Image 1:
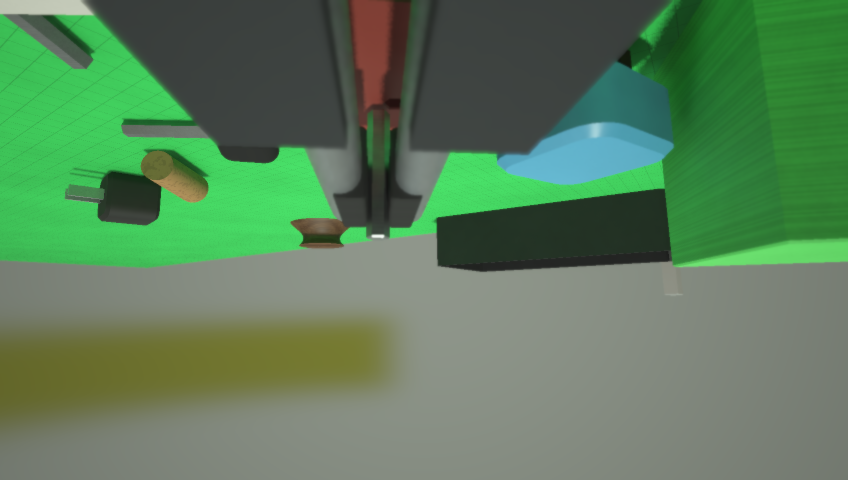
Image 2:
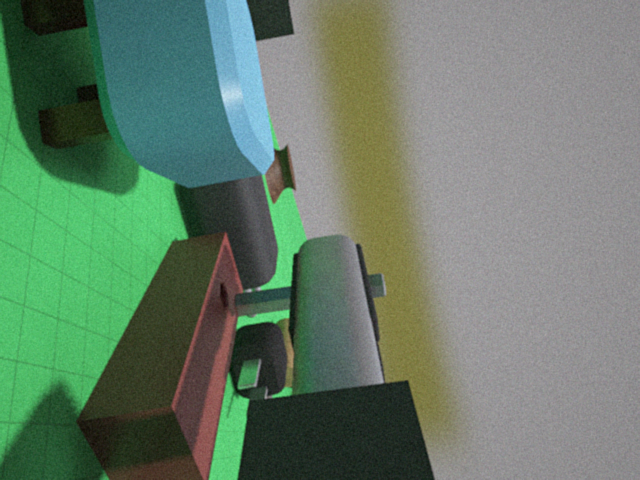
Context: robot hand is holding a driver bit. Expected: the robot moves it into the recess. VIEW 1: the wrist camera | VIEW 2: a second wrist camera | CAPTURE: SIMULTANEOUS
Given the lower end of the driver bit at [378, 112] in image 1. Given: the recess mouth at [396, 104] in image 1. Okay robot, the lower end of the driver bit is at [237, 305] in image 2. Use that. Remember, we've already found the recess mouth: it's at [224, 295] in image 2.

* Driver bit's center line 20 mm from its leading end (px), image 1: [378, 170]
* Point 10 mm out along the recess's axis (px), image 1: [396, 133]
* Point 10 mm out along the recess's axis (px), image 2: [260, 289]
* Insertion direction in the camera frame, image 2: [-0.98, 0.17, 0.03]
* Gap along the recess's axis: 1.9 mm
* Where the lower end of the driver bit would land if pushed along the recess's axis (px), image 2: [230, 306]
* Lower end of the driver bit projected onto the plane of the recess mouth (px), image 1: [378, 107]
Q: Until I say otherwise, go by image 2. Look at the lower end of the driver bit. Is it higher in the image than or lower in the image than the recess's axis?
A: Lower
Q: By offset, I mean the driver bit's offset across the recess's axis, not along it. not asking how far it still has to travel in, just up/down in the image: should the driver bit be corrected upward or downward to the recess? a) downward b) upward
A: b
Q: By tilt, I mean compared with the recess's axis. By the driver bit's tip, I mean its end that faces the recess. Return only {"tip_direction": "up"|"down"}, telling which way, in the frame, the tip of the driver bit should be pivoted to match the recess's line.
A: {"tip_direction": "down"}
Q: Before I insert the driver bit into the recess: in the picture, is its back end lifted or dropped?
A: Dropped
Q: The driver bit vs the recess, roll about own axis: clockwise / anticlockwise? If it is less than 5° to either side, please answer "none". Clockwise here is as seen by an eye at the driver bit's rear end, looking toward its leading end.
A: none
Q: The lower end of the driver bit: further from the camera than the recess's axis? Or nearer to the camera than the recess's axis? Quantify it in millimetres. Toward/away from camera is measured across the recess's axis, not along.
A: 5.3 mm further
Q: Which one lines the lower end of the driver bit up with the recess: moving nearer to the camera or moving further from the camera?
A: Nearer
